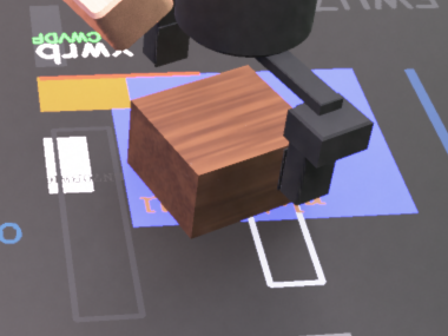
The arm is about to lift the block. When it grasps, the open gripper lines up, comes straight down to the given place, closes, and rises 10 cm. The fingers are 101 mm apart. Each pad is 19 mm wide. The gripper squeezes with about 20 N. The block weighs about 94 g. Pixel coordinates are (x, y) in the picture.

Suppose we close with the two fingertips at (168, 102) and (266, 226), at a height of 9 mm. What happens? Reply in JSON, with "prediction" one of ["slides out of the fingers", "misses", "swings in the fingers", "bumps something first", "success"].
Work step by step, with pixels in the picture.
Way in: clear.
The fingers overlap it by 30 mm from their tips.
Width at the pads: 61 mm
Once gripped, the pads press on it head-on.
Weight: about 94 g
Center of mass: (220, 149), 0 mm horizontally from the middle of where it's gripped
The pads can hold that.
Answer: {"prediction": "success"}
